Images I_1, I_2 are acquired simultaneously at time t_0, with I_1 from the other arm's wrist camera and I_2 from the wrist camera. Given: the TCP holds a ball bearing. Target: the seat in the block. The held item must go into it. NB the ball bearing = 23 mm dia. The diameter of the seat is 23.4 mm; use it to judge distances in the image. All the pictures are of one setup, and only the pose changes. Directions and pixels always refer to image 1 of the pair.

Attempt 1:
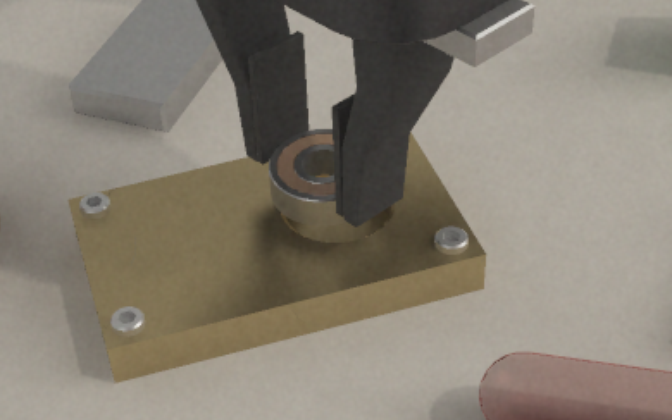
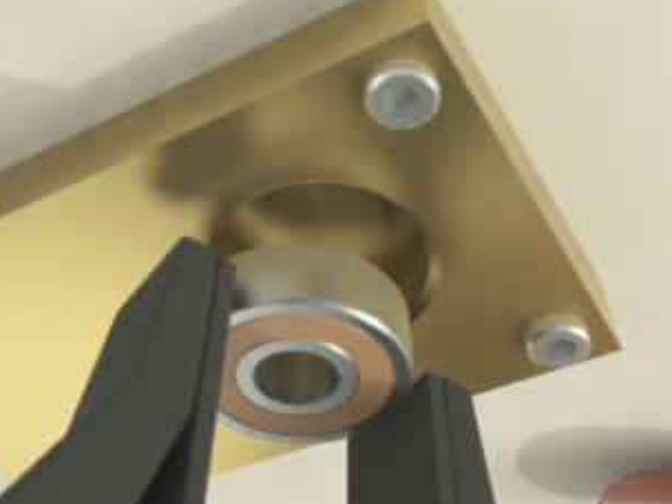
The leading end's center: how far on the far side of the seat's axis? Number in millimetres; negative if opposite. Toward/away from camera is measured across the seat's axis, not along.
-1.2

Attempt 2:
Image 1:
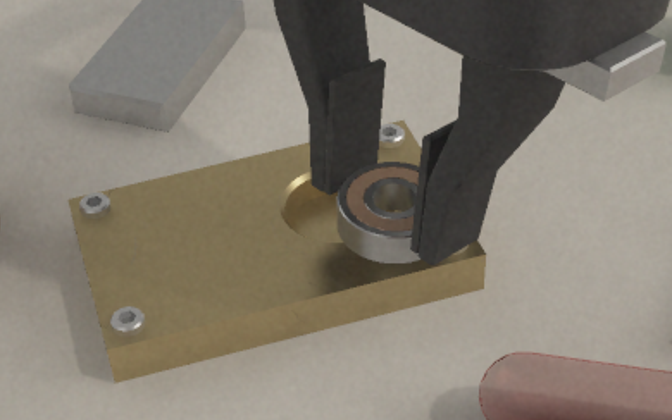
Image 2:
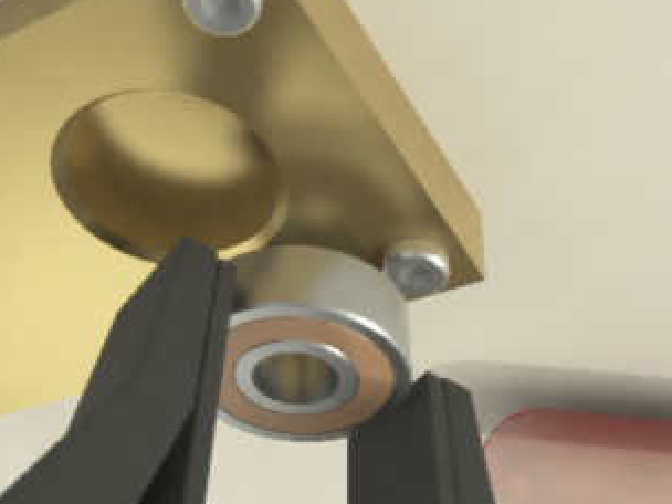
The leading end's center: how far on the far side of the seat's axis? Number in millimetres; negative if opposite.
-14.5

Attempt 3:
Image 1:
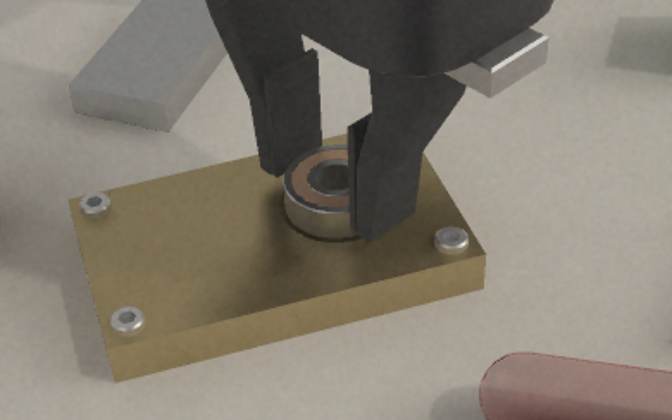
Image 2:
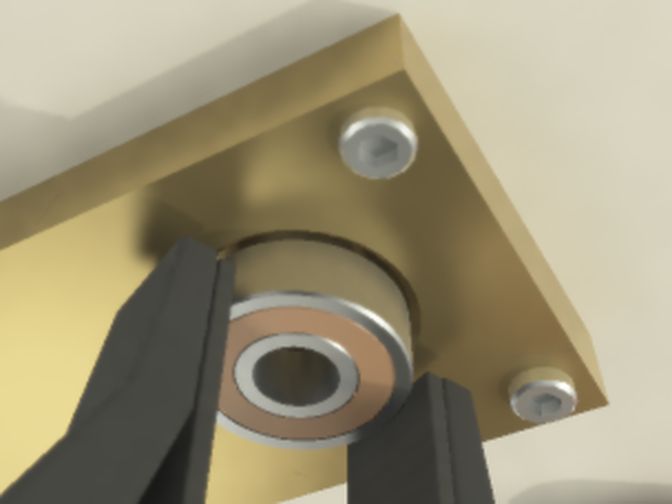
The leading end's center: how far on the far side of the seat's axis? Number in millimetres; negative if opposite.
0.0

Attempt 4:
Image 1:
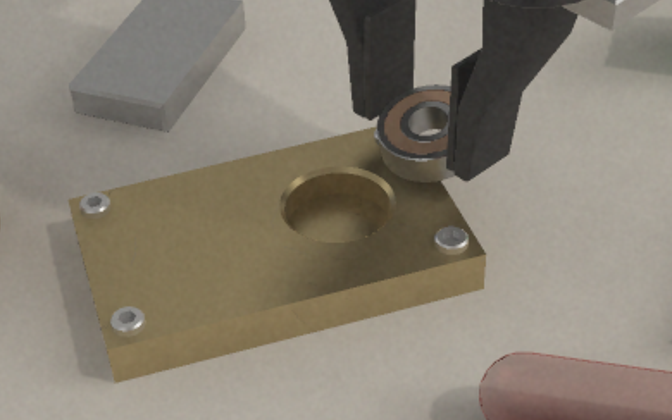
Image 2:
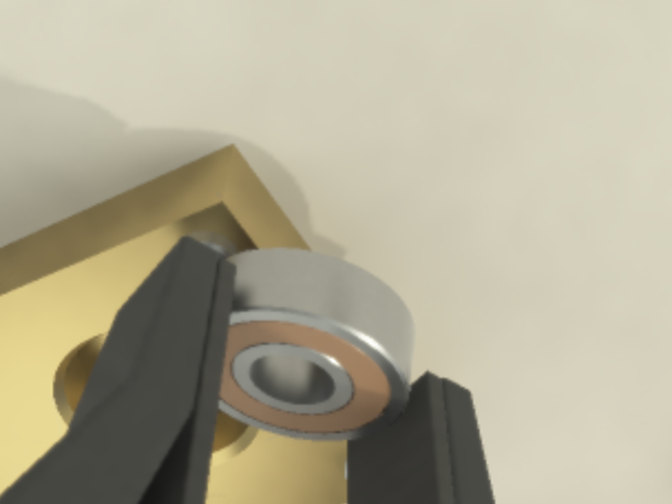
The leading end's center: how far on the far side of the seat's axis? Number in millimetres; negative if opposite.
15.7

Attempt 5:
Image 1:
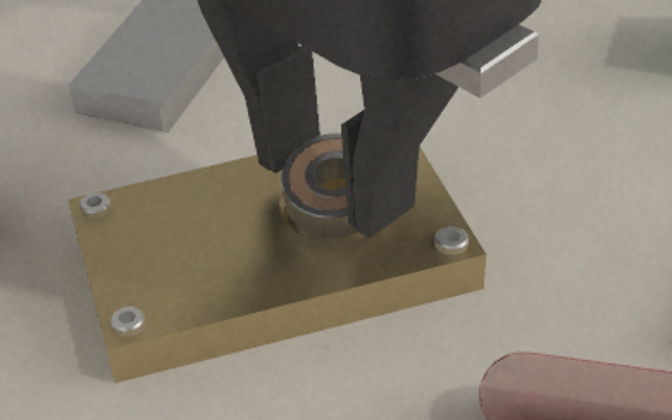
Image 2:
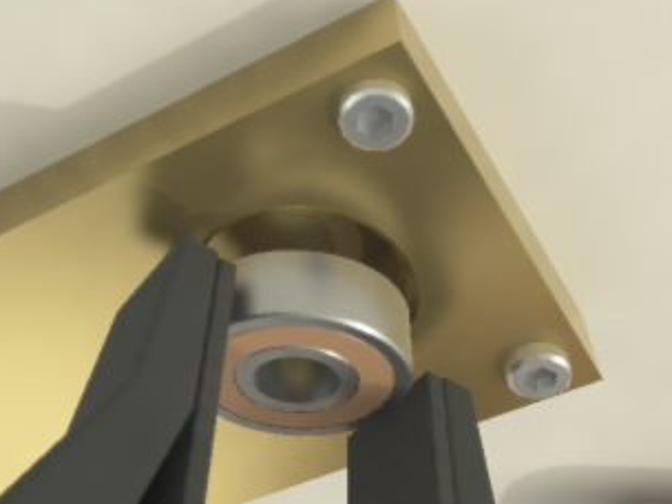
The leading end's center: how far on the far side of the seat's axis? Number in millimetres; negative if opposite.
0.0
